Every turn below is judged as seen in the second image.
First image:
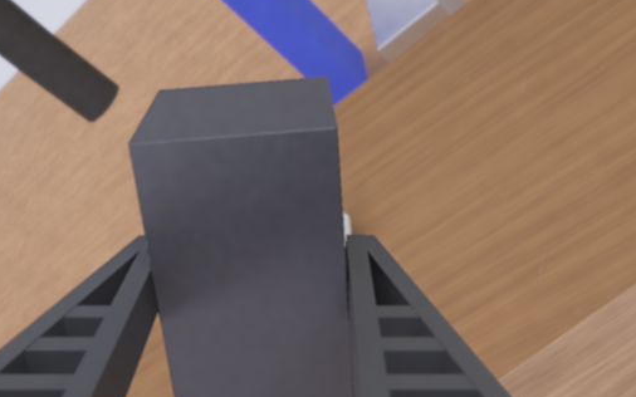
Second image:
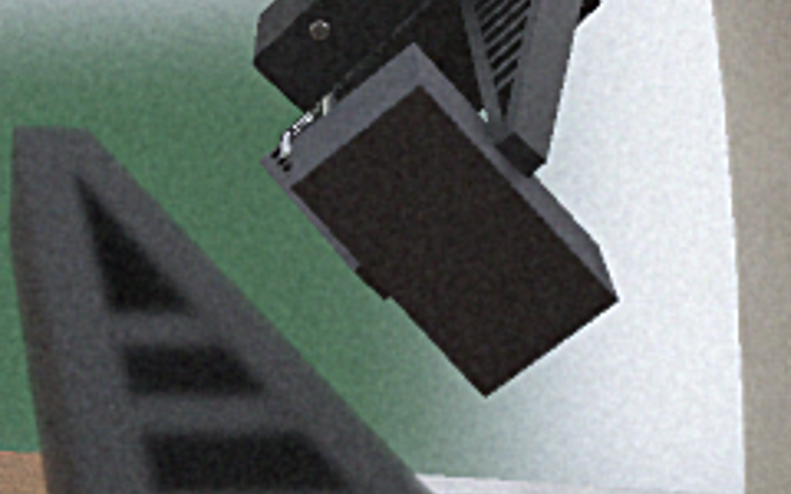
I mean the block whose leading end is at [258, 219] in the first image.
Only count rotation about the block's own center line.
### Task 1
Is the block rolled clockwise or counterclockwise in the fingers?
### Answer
Clockwise
